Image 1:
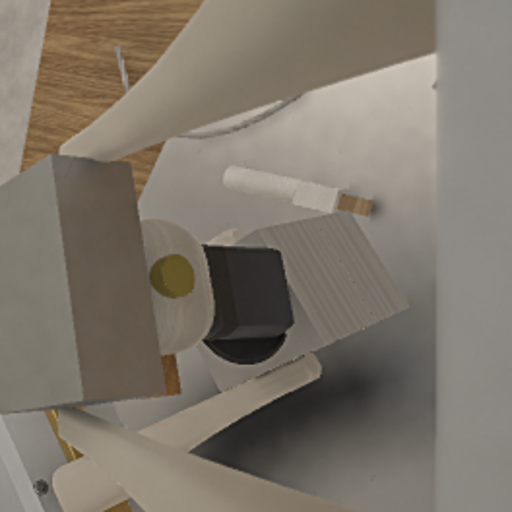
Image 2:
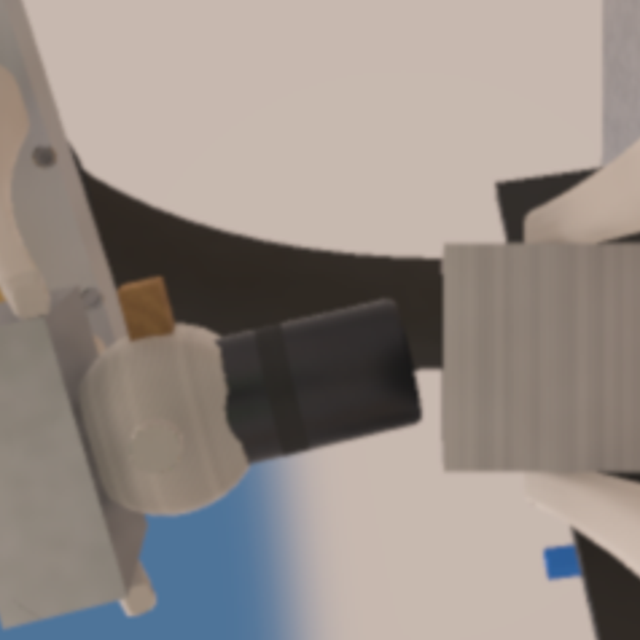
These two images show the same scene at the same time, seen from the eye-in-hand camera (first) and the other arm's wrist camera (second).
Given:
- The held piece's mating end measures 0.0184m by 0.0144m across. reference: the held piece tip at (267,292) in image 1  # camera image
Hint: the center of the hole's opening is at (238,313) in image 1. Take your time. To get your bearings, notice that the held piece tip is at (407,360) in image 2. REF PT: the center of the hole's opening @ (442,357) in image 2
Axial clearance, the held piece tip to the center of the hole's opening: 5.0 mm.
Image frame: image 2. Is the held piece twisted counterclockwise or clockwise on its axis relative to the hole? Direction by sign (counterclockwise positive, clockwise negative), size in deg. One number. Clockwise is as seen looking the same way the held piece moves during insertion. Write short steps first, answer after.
Across its tip, its midline runs from (394,302) to (419,417)
Matched to the hole, that would run from (393,301) to (421,419)
So it's rolled about 14° clockwise
=> -14

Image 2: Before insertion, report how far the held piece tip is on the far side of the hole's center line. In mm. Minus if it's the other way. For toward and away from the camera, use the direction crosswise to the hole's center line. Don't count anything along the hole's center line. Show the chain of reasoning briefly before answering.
Image 2: tip at (407,360), hole at (442,357)
Image 1: tip at (267,292), hole at (238,313)
Let g be the gap along the axis, d the offset away from image 2's camera, and s the offset downward in image 2
s ≈ 0.4 mm
In image 2 it looks 5.1 mm out along the axis: 1.0 g = 5.1
In image 1 it looks -6.8 mm out along the axis: 0.52 g - 0.84 d + 0.13 s = -6.8
Solving: g = 5.1 mm, d = 11.3 mm
=> 11.3

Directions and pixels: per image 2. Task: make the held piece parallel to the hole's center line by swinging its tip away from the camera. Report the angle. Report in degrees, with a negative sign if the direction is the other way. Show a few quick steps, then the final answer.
If it were straight, the held piece would be seen about 92° from end-on
It's seen about 85° from end-on
Its back end leans 92 - 85 = 7° toward the camera, so its tip points away from the camera
=> -7

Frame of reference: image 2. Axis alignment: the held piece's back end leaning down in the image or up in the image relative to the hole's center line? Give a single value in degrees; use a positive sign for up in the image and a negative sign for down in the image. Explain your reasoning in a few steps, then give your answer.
Tip at (407,360)
50 mm back along its center line: (58,443)
If it were straight, that would be at (60,360)
The difference has a component of 81.0 px down in the image
At about 7.05 px/mm, that's 81.0 / 7.05 = 11.5 mm
Its back end leans asin(11.5 / 50) = 13° that way, so its tip points up in the image
=> -13
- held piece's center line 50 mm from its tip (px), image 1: (70,291)
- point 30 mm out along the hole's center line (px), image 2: (217,357)
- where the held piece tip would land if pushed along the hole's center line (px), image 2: (442,360)
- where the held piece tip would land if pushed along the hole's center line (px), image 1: (279,289)
